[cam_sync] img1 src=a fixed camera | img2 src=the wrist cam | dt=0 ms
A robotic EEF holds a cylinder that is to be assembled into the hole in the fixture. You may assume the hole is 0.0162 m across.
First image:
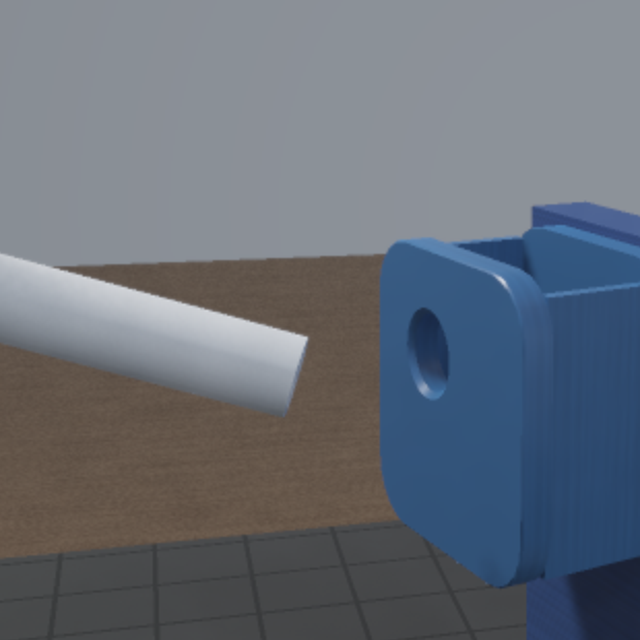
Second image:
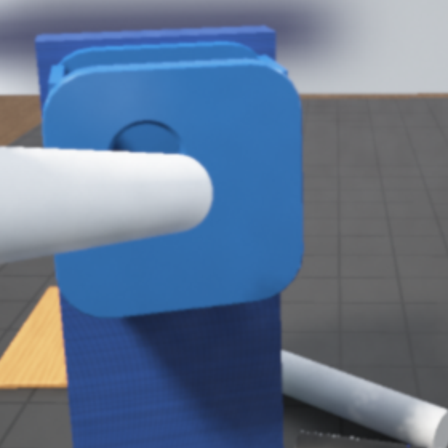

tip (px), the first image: [296, 377]
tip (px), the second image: [176, 193]
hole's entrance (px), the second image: [146, 158]
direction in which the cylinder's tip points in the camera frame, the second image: [0.25, 0.02, 0.97]
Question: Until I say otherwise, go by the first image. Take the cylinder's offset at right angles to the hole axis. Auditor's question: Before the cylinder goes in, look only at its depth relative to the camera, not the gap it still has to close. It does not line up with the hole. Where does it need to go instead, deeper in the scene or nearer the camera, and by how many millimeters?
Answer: Deeper in the scene, 4 mm
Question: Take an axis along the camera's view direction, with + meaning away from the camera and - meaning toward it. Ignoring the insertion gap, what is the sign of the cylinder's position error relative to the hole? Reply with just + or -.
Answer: -
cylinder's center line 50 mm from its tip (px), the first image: [29, 306]
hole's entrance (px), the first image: [427, 353]
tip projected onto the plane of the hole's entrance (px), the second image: [163, 156]
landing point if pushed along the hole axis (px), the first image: [436, 357]
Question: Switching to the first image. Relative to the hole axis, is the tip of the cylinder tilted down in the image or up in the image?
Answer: down
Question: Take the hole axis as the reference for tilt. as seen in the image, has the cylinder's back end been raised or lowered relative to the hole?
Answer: it's been raised.
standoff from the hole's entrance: 30 mm
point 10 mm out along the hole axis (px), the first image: [382, 360]
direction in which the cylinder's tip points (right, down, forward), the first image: [0.95, 0.28, 0.14]
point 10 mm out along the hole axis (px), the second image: [150, 170]
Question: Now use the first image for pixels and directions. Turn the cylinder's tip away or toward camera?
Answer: away
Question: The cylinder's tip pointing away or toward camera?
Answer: toward
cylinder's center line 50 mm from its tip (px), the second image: [41, 202]
